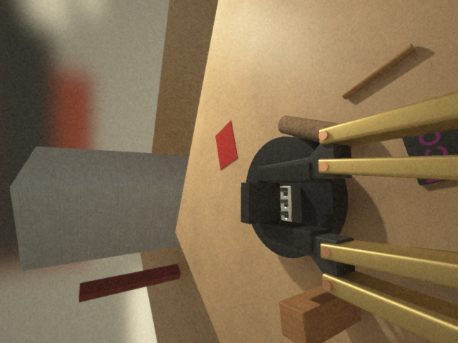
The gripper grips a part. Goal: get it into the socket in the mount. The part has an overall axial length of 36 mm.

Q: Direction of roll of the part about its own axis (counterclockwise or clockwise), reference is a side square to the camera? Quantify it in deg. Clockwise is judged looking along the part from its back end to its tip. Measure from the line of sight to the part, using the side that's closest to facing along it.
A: Clockwise, 4.9°
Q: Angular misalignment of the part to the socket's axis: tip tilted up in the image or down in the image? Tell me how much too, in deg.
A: Down, 1.3°
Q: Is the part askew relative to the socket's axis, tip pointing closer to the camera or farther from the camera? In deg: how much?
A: Farther, 1.1°
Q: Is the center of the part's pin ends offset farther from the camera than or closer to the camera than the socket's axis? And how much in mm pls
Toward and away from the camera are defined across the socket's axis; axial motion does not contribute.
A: Closer, 5 mm
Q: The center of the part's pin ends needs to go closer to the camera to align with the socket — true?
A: No
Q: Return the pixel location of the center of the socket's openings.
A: (285, 204)
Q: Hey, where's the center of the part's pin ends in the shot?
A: (286, 201)
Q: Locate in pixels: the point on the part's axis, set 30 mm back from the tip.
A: (252, 202)
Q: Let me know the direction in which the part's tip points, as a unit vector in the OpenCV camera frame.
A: [0.85, 0.04, 0.52]
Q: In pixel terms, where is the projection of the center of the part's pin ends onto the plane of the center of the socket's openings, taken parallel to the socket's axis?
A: (290, 200)
